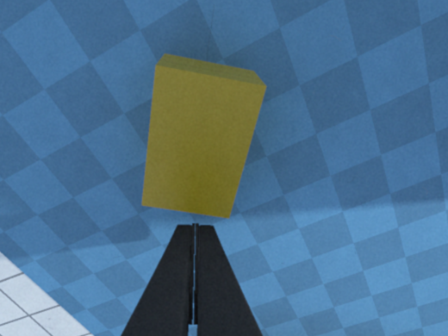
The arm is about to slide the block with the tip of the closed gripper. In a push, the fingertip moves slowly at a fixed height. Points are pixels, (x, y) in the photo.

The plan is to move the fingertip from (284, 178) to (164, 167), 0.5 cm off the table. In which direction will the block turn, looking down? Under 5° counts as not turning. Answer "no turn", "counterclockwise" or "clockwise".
clockwise
